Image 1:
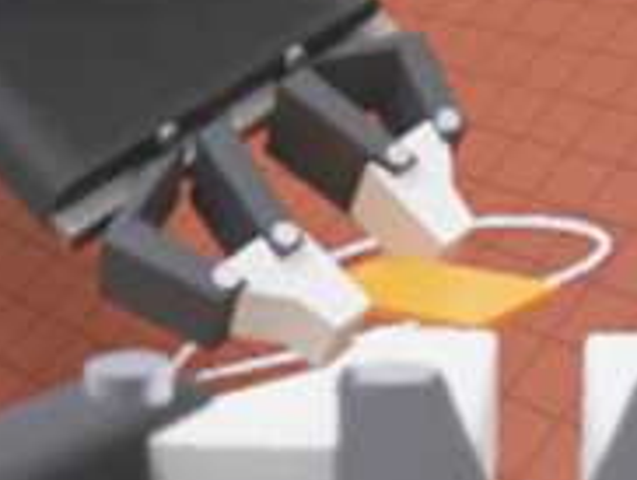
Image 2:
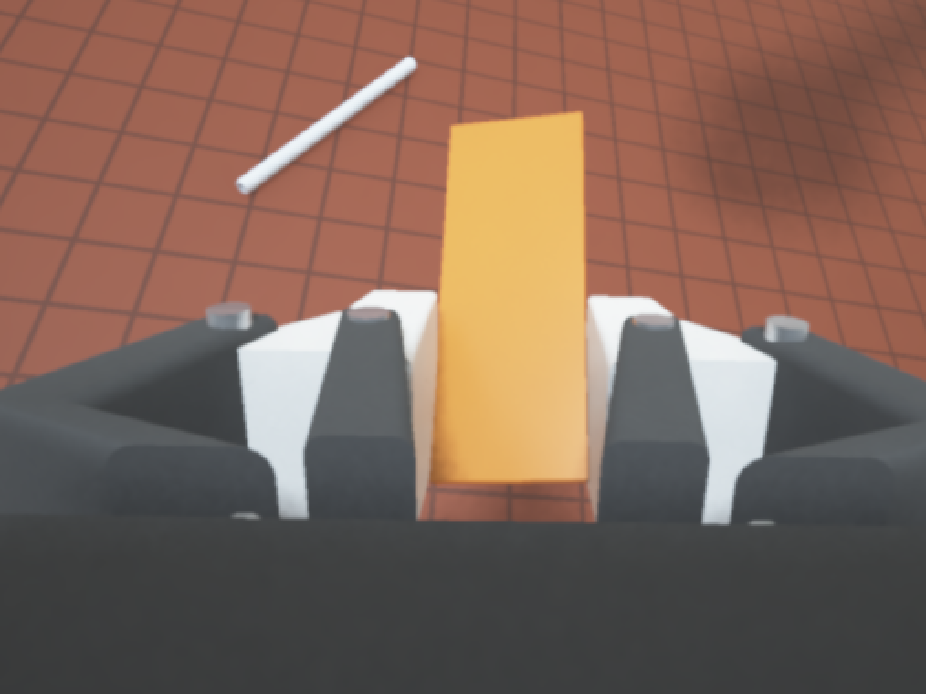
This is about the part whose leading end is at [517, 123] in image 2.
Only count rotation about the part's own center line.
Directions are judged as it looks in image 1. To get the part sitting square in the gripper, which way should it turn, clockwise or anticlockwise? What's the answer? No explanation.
anticlockwise
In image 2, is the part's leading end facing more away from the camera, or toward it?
away
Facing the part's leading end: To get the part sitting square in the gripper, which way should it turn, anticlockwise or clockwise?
anticlockwise
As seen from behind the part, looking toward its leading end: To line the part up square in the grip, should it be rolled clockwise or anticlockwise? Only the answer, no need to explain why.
clockwise
